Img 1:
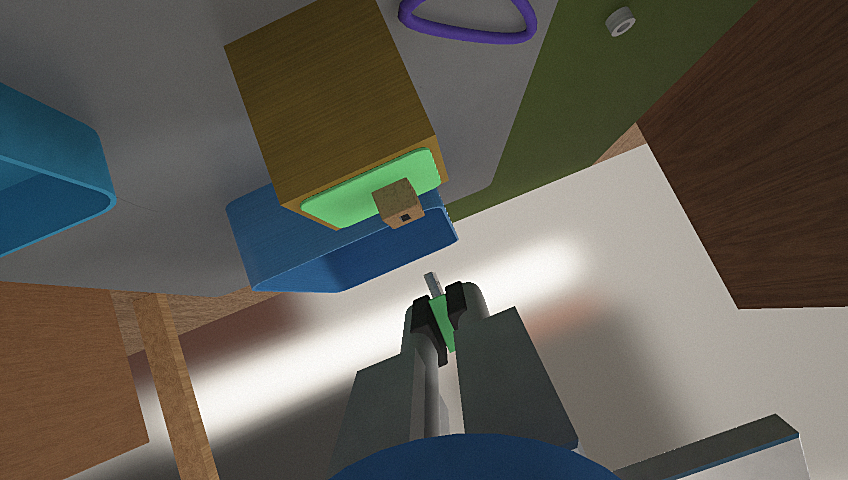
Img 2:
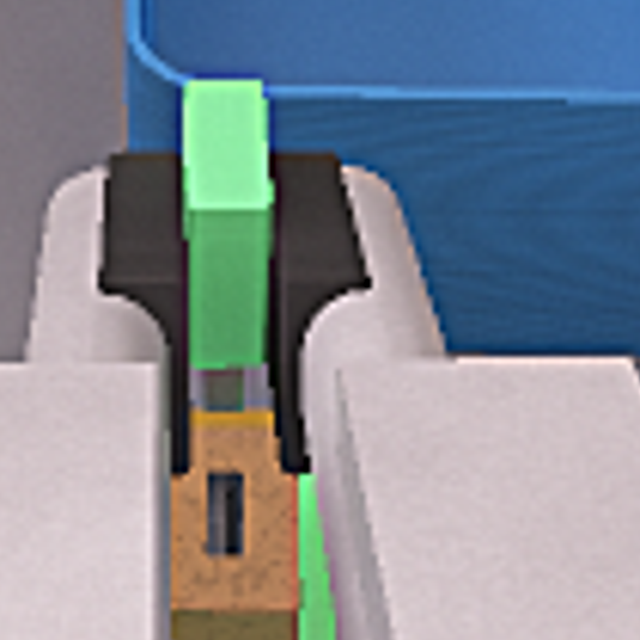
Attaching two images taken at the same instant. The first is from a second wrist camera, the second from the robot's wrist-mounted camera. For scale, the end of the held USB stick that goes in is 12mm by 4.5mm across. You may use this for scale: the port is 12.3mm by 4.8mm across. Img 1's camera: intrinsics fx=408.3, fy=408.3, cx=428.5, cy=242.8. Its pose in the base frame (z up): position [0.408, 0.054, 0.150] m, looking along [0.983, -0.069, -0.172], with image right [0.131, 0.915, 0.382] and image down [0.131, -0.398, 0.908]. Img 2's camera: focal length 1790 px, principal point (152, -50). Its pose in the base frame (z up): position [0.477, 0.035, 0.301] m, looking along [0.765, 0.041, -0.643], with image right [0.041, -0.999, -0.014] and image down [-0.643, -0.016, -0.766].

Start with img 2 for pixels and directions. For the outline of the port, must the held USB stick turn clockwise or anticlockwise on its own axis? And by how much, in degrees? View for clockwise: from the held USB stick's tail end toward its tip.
Clockwise, 3°
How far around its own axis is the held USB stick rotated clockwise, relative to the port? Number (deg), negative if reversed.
-3
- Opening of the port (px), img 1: (405, 217)
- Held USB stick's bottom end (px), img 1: (429, 273)
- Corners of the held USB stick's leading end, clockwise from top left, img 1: (422, 275), (431, 271), (435, 272), (427, 275)
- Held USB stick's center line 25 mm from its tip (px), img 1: (449, 321)
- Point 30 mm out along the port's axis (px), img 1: (427, 272)
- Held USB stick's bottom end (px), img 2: (222, 369)
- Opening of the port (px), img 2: (225, 513)
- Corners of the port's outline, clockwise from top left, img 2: (207, 471), (244, 472), (243, 558), (205, 556)
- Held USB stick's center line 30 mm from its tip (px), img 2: (225, 192)
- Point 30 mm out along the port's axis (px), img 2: (228, 367)
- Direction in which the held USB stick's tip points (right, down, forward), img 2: [0.01, 0.77, 0.64]
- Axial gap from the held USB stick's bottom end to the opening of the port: 31 mm
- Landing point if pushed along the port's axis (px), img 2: (219, 520)
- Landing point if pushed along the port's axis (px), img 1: (405, 217)
